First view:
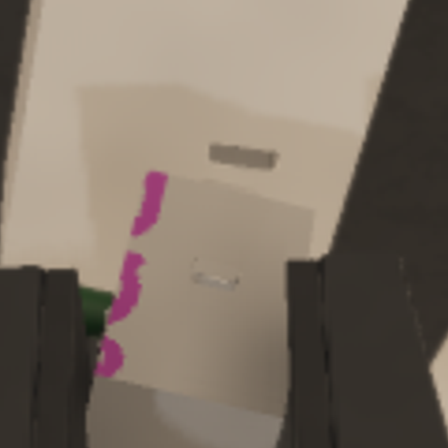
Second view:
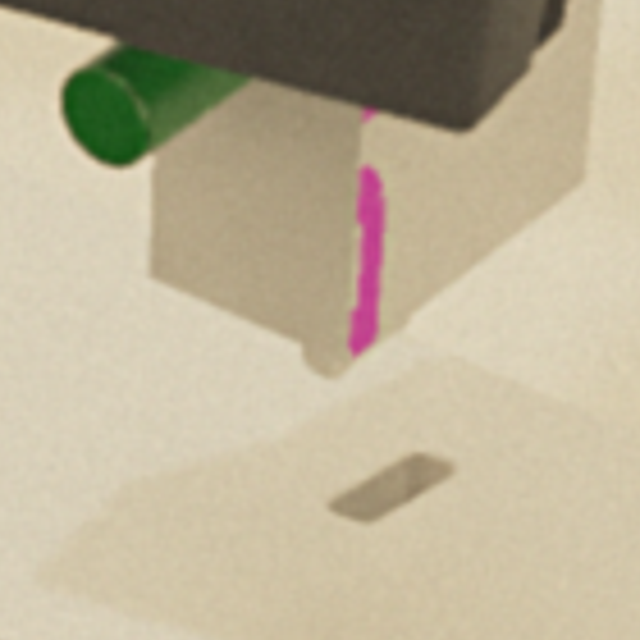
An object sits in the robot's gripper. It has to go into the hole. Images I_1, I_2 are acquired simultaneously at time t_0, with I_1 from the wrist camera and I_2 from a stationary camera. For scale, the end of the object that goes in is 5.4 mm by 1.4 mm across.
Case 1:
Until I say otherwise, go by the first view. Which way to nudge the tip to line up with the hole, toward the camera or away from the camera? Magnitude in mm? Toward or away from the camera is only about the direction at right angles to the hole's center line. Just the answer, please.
away, 1.6 mm
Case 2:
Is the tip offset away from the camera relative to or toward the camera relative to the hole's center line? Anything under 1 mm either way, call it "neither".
toward
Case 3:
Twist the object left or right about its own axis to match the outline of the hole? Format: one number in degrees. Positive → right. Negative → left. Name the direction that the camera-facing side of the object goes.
0
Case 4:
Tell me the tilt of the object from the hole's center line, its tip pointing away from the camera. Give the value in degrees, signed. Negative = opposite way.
2
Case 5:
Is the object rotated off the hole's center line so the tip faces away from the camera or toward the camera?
away
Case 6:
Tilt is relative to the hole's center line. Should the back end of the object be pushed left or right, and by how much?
Right, 9°
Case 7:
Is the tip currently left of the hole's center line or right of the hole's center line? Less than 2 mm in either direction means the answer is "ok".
ok
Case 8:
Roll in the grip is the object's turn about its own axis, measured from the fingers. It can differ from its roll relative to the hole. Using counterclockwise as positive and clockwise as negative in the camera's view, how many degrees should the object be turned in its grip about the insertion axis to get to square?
+14°
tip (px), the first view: (229, 189)
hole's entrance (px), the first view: (242, 158)
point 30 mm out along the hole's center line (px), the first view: (254, 421)
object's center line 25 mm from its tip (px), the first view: (184, 408)
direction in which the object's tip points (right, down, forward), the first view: [0.11, -0.69, 0.72]
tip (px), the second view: (359, 345)
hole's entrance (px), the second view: (392, 484)
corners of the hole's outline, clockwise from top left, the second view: (319, 503), (417, 445), (463, 465), (366, 524)
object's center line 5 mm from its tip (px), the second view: (367, 229)
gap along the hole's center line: 5.8 mm
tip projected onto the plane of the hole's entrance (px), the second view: (336, 486)
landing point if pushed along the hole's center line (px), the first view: (227, 143)
